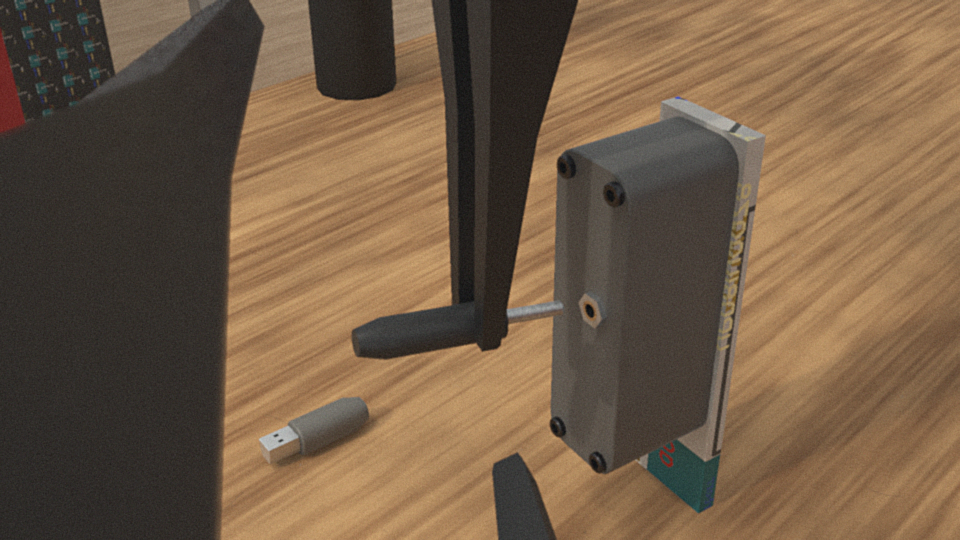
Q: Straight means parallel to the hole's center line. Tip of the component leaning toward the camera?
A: Yes
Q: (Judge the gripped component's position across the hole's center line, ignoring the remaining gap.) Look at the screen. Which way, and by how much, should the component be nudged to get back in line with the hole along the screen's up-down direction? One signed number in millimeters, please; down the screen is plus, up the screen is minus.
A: +3.7 mm
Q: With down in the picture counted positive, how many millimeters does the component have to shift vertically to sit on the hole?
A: 3.7 mm
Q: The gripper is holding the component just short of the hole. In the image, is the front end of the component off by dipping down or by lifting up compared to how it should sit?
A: down
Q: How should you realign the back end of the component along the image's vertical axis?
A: Tilt it down
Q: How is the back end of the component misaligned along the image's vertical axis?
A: Tilted up
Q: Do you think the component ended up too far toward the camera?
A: Yes
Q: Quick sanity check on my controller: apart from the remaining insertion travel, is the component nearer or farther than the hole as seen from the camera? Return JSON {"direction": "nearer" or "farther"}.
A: {"direction": "nearer"}
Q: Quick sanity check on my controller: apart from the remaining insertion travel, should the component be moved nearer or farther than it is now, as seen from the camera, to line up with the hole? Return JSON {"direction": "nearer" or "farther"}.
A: {"direction": "farther"}
